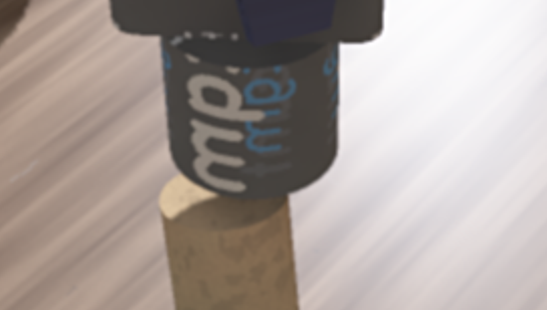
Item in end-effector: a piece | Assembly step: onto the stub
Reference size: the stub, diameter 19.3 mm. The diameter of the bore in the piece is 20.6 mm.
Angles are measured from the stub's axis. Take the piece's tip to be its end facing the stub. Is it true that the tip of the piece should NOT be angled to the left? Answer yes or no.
yes
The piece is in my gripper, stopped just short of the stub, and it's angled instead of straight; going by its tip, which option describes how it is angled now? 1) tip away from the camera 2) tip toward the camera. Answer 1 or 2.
1
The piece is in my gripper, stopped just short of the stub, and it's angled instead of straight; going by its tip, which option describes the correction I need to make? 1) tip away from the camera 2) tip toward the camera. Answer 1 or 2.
2
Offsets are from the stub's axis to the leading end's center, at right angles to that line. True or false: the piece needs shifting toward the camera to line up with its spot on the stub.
True
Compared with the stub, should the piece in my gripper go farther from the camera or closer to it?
It should go closer to the camera.
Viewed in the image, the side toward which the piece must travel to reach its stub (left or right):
Left
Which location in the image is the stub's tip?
(224, 195)
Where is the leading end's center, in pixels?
(254, 145)
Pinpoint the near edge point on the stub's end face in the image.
(227, 230)
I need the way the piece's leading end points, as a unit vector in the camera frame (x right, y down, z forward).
[-0.09, 0.69, 0.71]
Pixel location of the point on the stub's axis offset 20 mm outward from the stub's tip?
(210, 77)
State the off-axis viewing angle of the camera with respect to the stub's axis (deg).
58°
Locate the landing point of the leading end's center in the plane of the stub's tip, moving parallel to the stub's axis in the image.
(258, 183)
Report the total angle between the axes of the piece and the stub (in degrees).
10°
